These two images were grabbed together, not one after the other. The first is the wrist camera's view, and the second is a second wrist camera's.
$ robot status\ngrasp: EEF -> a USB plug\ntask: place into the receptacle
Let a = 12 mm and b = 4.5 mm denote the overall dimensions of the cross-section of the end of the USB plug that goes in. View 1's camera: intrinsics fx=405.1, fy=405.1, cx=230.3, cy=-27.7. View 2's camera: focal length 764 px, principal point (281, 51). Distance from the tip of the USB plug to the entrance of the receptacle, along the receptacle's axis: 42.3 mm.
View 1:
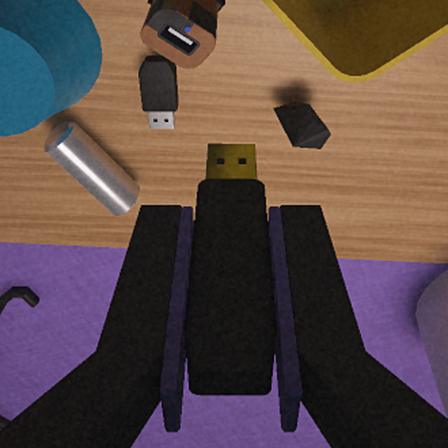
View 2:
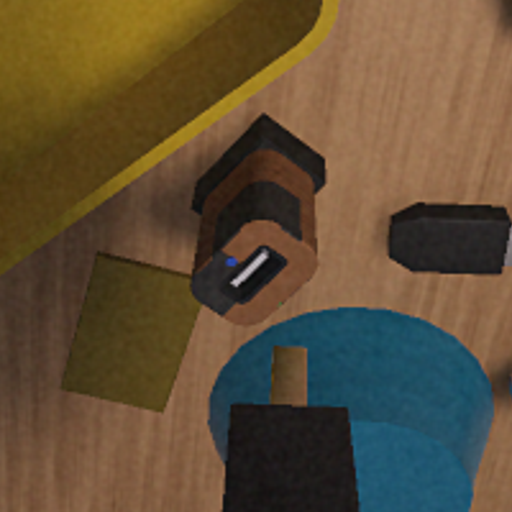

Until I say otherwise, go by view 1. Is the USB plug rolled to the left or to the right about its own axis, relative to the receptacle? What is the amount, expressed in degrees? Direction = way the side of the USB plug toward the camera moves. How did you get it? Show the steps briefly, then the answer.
Across its tip, its midline runs from (207, 149) to (255, 149)
Matched to the receptacle, that would run from (212, 138) to (249, 160)
So it's rolled about 38° to the left
So: 38° left

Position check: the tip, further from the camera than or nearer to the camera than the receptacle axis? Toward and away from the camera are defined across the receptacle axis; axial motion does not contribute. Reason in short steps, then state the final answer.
View 1: tip at (231, 149), receptacle at (178, 39)
View 2: tip at (287, 379), receptacle at (252, 275)
Let g be the gap along the axis, d the offset away from view 1's camera, and s the offset to the right in view 1
s ≈ 18.7 mm
In view 1 it looks 24.4 mm out along the axis: 0.55 g + 0.83 d - 0.1 s = 24.4
In view 2 it looks 5.5 mm across the axis (right is positive): 1.0 d + 0.1 s = 5.5
Solving: g = 42.3 mm, d = 3.6 mm
So: further

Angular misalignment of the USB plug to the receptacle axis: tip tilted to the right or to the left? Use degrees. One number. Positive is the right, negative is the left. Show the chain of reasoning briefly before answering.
Tip at (231, 149)
30 mm back along its center line: (230, 275)
If it were straight, that would be at (231, 277)
The difference has a component of 1.3 px to the left
At about 5.35 px/mm, that's 1.3 / 5.35 = 0.2 mm
Its back end leans asin(0.2 / 30) = 0° that way
So: 0

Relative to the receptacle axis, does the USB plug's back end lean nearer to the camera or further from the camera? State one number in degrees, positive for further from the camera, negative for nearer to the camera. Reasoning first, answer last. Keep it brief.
Tip at (231, 149)
30 mm back along its center line: (230, 275)
If it were straight, that would be at (231, 277)
The difference has a component of 2.4 px nearer to the camera
At about 3.39 px/mm, that's 2.4 / 3.39 = 0.7 mm
Its back end leans asin(0.7 / 30) = 1° that way, so its tip points further from the camera
So: -1
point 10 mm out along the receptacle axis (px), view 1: (175, 56)
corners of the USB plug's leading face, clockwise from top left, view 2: (273, 344), (307, 346), (302, 412), (269, 410)
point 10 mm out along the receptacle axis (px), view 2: (250, 311)
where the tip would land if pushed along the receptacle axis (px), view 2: (287, 198)
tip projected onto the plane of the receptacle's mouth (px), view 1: (231, 53)
